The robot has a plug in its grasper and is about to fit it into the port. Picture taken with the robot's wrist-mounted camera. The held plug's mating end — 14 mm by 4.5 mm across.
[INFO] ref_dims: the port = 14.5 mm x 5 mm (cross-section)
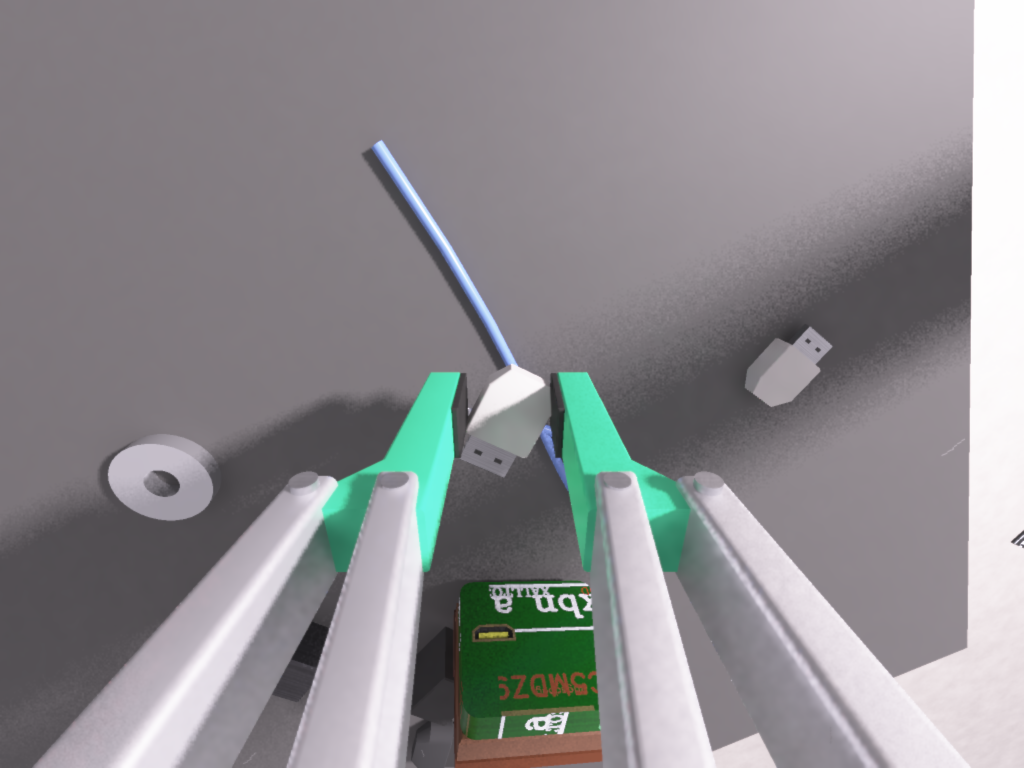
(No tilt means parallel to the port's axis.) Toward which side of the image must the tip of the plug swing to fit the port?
Right

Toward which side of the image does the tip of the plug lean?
Left

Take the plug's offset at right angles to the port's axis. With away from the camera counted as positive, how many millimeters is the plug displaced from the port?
-10.4 mm

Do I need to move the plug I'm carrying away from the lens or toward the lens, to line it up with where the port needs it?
I need to move it away from the lens.

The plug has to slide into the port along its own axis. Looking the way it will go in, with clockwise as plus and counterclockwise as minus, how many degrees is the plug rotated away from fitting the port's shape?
+7°

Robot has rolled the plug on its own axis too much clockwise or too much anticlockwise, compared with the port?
clockwise

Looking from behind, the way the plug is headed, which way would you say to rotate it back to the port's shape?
Counterclockwise.

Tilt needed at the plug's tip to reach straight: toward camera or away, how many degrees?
Away, 6°

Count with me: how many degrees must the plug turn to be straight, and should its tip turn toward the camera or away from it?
6 degrees, away from the camera.

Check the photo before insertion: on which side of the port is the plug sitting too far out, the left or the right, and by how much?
The left, 10.8 mm
